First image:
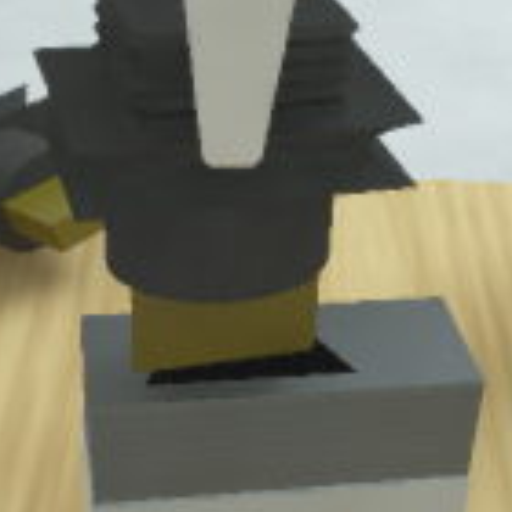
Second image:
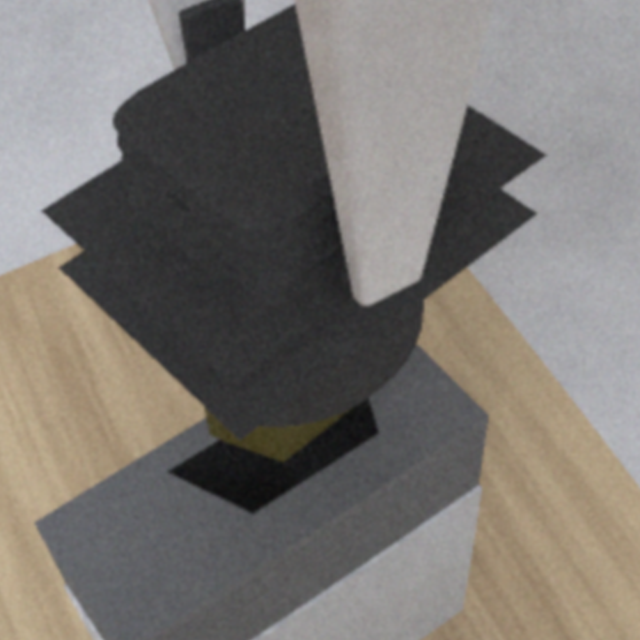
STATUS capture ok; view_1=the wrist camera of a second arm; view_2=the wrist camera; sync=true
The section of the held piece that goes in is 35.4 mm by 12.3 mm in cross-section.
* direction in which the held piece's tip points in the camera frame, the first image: [-0.05, 0.80, 0.60]

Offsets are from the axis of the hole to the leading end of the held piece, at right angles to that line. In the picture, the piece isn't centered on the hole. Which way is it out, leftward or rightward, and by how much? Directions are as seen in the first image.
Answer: Leftward, 5.7 mm
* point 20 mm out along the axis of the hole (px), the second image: [282, 372]
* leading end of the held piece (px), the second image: [310, 402]

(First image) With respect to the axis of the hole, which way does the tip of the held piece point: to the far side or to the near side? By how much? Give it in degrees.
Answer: 0°
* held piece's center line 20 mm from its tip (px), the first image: [218, 254]
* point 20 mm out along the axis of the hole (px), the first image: [249, 267]
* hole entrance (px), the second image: [290, 441]
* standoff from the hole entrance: 4.4 mm
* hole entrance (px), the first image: [245, 354]
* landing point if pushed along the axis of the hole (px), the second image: [311, 416]
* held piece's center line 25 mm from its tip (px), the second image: [304, 309]

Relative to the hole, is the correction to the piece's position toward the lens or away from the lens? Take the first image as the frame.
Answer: Away from the lens

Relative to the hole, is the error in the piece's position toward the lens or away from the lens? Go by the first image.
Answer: Toward the lens

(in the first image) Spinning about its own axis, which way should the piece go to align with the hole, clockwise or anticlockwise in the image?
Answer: It should go clockwise.

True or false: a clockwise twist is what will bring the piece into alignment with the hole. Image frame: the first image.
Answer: True
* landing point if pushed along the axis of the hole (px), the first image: [216, 362]
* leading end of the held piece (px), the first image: [216, 344]

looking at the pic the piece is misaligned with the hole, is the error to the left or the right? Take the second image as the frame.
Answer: to the right

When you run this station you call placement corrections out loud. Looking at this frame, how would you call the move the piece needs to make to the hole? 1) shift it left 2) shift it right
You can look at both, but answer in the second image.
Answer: 1
